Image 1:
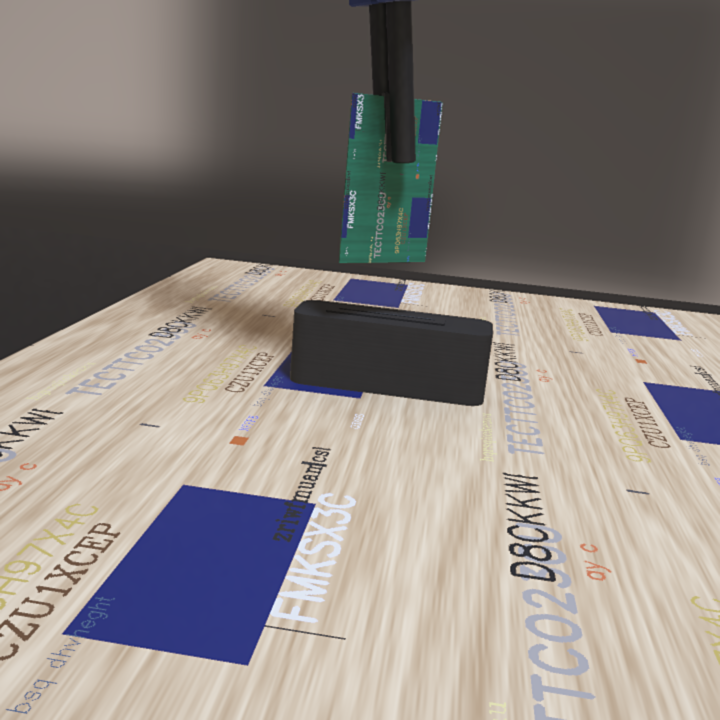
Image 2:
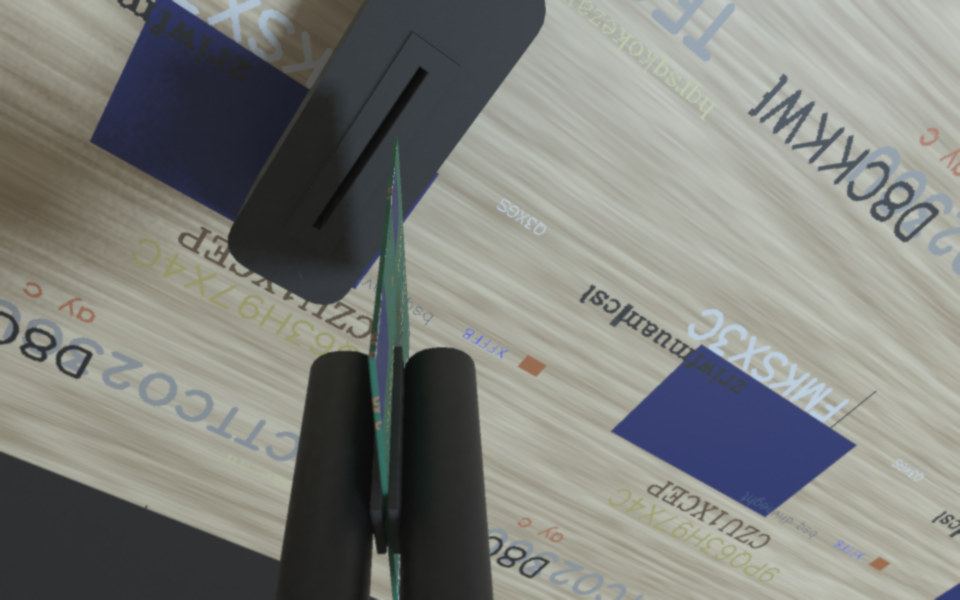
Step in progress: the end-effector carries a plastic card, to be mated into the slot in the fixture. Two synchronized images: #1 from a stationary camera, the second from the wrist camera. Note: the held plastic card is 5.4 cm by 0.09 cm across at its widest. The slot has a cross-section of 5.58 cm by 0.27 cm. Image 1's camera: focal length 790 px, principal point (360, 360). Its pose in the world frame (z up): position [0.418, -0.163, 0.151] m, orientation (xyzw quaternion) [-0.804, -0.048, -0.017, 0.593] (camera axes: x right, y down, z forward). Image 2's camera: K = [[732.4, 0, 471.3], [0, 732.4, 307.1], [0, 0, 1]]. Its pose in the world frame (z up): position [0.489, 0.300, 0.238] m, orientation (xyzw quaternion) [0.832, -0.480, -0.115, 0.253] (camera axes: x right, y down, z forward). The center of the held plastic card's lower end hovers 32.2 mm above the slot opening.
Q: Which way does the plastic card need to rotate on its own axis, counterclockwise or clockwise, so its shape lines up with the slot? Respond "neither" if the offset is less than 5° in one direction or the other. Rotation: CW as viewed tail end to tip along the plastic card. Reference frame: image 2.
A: Clockwise

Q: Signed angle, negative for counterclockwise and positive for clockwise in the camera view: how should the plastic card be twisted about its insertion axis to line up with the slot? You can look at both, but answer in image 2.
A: 36.4°

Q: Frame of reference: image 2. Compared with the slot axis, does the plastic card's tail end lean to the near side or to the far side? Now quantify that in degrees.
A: 0.0°

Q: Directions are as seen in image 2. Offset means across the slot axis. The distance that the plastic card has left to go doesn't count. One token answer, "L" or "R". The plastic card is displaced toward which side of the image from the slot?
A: R

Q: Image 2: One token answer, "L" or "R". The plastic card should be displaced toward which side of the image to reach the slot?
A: L

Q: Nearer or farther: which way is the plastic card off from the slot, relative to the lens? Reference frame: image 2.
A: Farther
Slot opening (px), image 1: (386, 314)
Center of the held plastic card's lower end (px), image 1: (383, 262)
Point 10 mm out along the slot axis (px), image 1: (387, 297)
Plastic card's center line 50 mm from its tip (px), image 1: (391, 168)
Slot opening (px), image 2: (367, 153)
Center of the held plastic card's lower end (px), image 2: (402, 242)
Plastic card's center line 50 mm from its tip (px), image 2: (394, 361)
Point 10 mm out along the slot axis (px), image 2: (364, 166)
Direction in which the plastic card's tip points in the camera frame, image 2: [-0.05, -0.53, 0.85]
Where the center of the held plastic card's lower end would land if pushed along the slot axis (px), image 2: (405, 190)
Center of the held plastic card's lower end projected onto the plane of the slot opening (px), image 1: (377, 319)
